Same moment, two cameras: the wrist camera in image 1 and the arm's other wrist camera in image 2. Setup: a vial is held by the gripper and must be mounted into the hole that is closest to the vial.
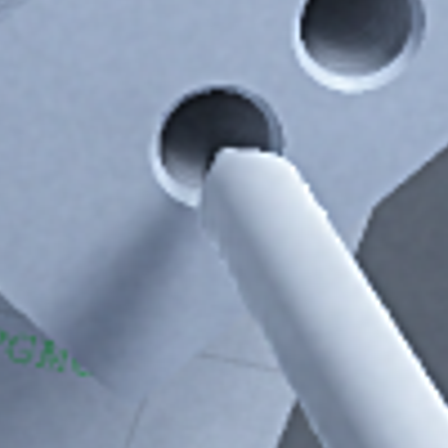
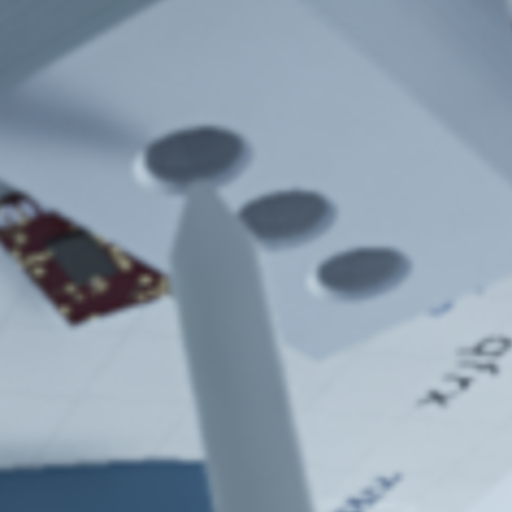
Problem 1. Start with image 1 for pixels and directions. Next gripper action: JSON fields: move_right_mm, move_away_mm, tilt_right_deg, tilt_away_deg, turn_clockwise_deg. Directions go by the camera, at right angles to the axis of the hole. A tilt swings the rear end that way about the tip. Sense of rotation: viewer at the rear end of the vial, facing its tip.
{"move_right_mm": -0.3, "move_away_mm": 0.1, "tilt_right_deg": -2, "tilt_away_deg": 0, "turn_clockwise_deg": 0}
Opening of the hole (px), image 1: x=217, y=148
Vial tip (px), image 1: x=227, y=160
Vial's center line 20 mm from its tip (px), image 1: x=299, y=282
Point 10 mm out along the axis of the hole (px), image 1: x=246, y=208
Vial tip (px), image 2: x=199, y=186
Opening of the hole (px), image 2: x=193, y=161
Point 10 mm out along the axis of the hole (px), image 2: x=211, y=257
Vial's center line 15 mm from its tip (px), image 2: x=230, y=337
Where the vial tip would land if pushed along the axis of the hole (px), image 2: x=195, y=163
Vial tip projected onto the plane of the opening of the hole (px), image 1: x=220, y=146
